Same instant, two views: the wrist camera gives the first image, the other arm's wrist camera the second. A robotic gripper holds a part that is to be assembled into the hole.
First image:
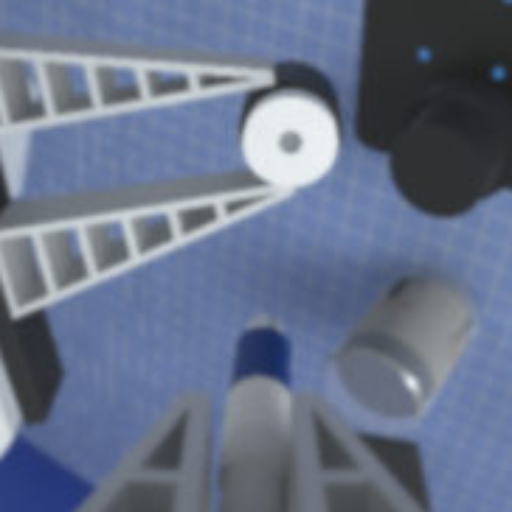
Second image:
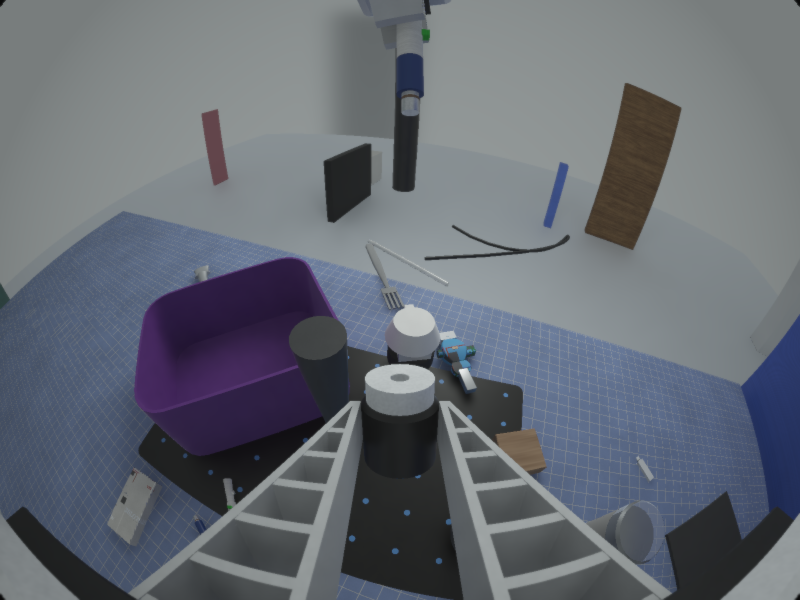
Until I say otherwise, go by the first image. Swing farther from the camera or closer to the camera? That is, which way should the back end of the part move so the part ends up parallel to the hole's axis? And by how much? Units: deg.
0.0°
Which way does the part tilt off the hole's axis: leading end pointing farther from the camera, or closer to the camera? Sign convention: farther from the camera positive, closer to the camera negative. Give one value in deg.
0.0
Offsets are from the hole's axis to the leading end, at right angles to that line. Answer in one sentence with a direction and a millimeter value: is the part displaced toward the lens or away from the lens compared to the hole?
It is displaced 3.1 mm away from the lens.
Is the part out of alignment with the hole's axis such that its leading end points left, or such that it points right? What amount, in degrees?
0.0°
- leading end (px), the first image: x=265, y=328
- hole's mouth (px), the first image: x=290, y=142
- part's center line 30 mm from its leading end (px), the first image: x=253, y=478
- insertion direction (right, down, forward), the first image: [0.04, -0.26, 0.96]
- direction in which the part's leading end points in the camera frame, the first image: [0.04, -0.26, 0.96]
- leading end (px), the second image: x=410, y=112
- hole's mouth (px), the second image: x=400, y=377
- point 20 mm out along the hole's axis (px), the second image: x=400, y=304
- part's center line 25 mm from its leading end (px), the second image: x=409, y=37
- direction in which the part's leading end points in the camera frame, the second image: [0.00, 0.98, 0.18]
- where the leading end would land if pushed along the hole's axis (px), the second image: x=409, y=381
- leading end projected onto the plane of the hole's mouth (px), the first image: x=278, y=156
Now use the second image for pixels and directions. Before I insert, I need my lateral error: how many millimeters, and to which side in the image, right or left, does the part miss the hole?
2.6 mm, right
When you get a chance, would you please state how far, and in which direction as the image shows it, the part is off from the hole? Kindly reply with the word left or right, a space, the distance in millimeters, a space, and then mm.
right 2.6 mm
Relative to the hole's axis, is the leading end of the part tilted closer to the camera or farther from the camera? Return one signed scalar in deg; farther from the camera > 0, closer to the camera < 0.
0.0
